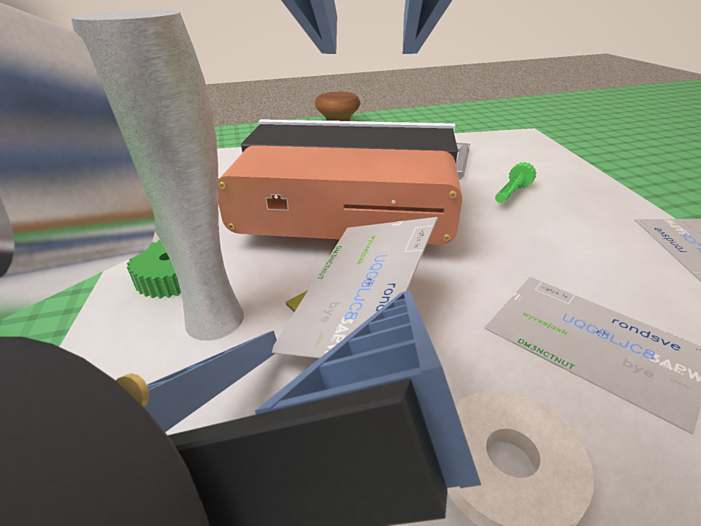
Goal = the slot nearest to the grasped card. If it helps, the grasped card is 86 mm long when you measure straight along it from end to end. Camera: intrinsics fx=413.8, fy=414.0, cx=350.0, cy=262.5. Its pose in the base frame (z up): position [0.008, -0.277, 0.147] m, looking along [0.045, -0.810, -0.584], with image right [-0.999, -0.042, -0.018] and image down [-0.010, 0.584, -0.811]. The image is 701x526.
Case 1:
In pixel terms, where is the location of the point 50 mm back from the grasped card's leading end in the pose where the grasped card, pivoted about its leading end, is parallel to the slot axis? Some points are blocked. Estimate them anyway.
(383, 281)
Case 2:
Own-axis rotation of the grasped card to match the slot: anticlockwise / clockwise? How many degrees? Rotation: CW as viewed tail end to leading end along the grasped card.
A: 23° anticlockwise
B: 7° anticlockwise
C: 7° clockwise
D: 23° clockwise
D
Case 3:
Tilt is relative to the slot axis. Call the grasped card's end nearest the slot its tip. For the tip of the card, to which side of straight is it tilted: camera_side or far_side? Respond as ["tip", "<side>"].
["tip", "camera_side"]
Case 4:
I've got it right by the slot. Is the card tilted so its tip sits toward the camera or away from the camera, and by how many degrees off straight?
Tip toward the camera, 12°
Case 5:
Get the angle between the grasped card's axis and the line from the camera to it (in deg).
45°
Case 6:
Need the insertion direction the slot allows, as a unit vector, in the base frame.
[-0.08, -1.00, 0.00]
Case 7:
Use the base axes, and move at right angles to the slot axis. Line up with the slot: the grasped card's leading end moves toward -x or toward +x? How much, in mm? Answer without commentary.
-x, 1.2 mm
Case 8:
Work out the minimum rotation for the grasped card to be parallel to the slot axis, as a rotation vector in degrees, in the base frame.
[11, -1, 16]
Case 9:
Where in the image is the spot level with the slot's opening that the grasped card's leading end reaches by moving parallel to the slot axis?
(391, 207)
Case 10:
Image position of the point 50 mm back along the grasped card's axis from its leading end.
(352, 292)
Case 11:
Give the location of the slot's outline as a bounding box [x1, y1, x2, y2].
[344, 205, 443, 213]
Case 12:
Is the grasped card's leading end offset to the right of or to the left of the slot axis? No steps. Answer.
Left
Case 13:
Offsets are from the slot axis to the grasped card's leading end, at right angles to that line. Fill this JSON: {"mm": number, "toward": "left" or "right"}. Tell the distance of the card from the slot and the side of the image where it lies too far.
{"mm": 1.2, "toward": "left"}
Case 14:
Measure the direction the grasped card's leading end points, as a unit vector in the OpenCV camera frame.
[0.39, -0.68, 0.62]
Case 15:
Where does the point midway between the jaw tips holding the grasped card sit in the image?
(337, 322)
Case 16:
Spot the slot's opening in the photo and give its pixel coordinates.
(393, 209)
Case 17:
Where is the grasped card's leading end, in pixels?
(389, 223)
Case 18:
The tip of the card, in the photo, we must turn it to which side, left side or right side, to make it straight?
left
